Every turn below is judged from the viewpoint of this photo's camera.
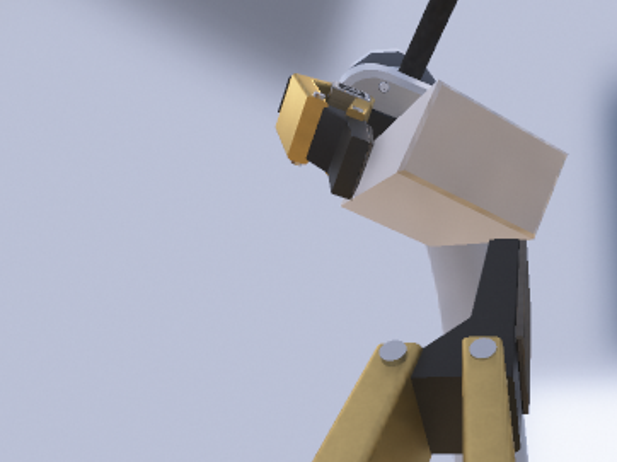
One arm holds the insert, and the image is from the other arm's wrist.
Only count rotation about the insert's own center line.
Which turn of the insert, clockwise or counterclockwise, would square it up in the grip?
counterclockwise
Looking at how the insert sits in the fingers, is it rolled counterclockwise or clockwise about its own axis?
clockwise
